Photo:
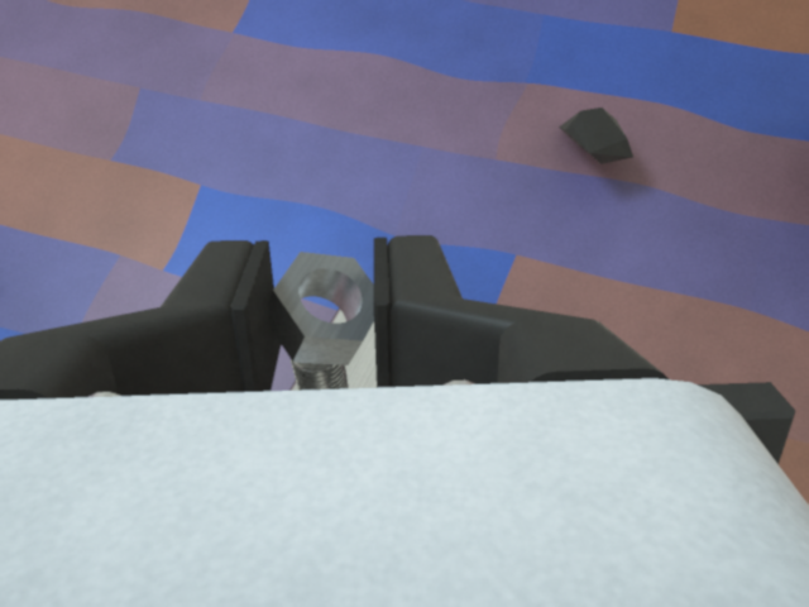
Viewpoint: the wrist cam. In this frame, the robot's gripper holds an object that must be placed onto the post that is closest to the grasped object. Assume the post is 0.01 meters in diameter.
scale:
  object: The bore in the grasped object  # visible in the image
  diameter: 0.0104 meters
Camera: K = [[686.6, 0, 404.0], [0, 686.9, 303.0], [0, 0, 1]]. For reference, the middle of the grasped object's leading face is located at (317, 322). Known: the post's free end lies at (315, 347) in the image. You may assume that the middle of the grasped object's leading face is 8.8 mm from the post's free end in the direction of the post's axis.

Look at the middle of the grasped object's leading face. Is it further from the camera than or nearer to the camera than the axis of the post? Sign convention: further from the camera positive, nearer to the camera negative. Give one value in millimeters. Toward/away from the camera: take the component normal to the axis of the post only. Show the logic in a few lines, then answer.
Leading end at (317, 322), post at (315, 347)
Gap along the axis ≈ 8.8 mm
Pushed straight on, it lands at (322, 350)
Its miss has a component of 4.1 px nearer to the camera
Scale that way ≈ 4.69 px/mm
Offset = 4.1 / 4.69 = 0.9 mm
So: -0.9
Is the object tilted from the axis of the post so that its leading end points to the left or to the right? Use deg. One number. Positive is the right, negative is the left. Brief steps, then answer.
Leading end at (317, 322)
10 mm back along its center line: (333, 290)
If it were straight, that would be at (311, 286)
The difference has a component of 21.3 px to the right
At about 6.39 px/mm, that's 21.3 / 6.39 = 3.3 mm
Its rear end leans asin(3.3 / 10) = 19° that way, so its leading end points to the left
So: -19
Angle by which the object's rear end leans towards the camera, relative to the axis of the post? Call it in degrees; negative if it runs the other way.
6
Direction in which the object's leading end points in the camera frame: [-0.35, 0.53, 0.77]
